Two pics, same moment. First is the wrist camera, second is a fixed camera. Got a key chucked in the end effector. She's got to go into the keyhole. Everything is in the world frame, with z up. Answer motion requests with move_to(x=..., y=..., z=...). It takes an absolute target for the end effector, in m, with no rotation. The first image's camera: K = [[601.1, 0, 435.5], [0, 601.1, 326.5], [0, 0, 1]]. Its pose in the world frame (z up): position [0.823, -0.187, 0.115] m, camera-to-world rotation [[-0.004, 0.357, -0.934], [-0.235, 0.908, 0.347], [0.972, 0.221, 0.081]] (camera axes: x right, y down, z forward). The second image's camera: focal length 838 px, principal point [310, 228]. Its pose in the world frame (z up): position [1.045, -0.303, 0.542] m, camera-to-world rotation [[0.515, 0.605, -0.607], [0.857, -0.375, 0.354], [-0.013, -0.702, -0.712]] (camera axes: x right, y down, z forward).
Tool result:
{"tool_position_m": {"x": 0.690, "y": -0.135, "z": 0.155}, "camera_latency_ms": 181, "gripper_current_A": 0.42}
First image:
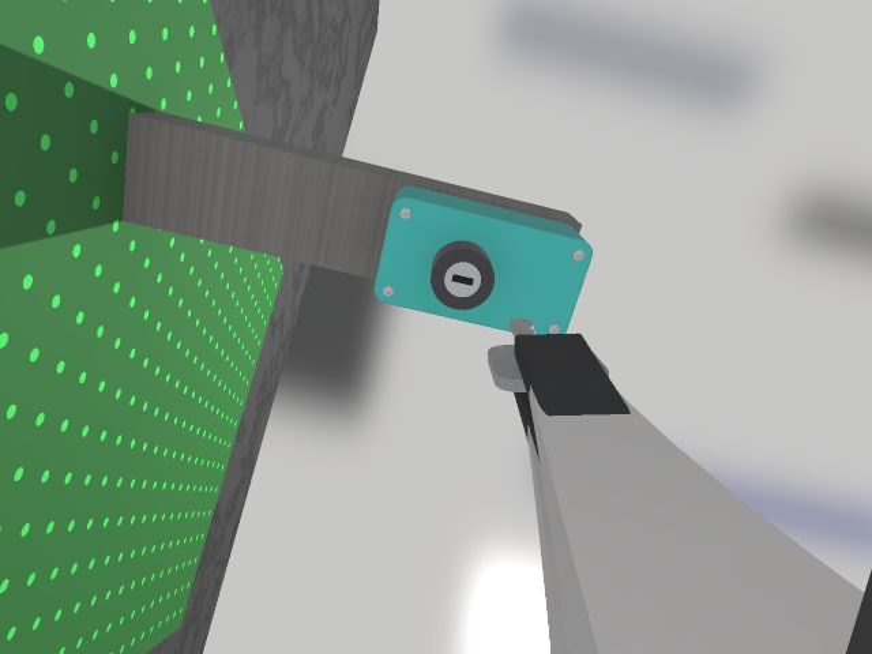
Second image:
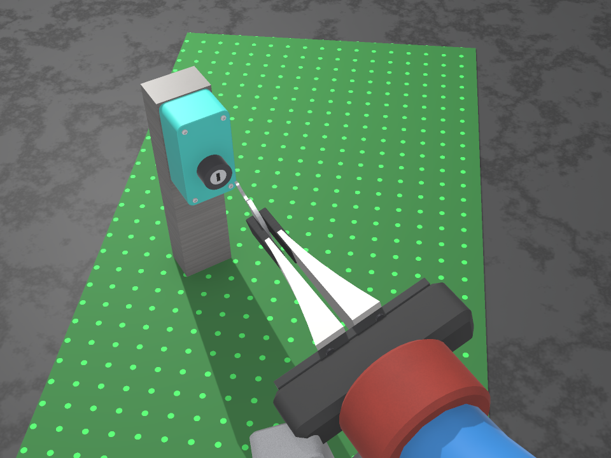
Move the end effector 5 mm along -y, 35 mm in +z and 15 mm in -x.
move_to(x=0.675, y=-0.140, z=0.190)
